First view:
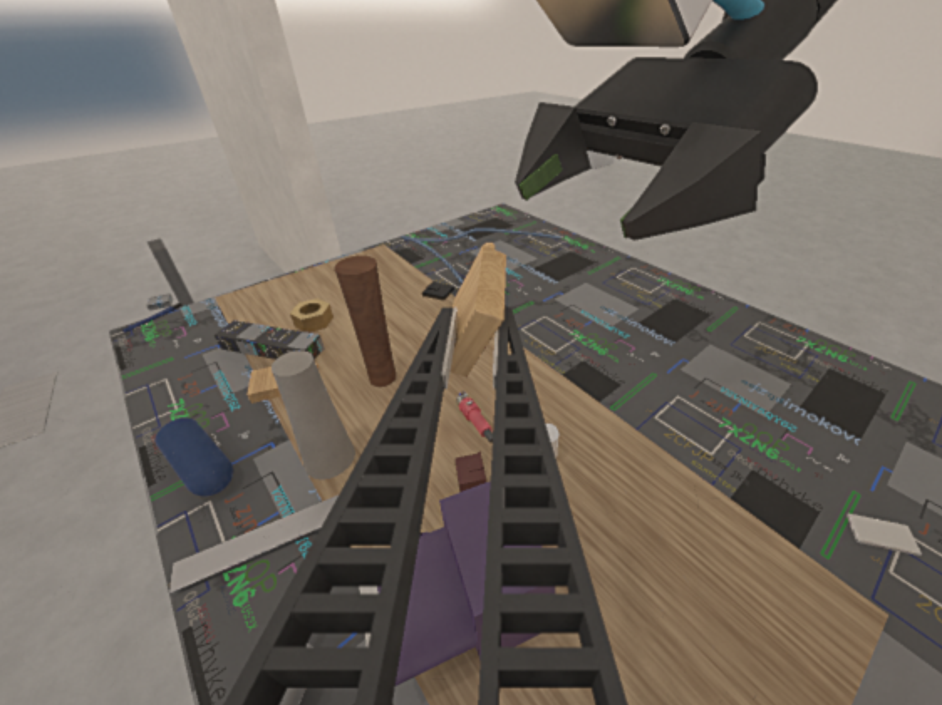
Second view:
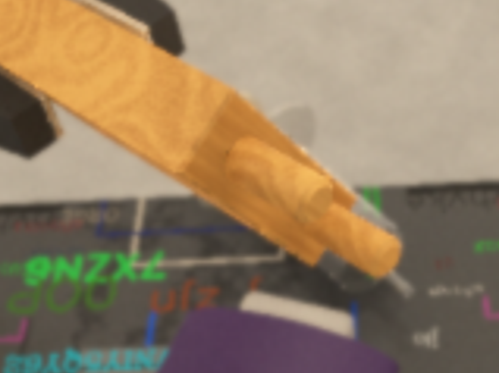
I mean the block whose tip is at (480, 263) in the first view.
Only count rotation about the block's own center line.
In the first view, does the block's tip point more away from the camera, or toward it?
Away

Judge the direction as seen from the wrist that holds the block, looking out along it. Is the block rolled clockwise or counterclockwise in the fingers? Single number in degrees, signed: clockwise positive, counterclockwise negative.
27

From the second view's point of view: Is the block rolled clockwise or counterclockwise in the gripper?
Counterclockwise

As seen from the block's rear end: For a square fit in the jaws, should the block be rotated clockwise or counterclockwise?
Counterclockwise

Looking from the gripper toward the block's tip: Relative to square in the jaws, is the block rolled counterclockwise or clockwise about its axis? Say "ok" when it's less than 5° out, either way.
Clockwise
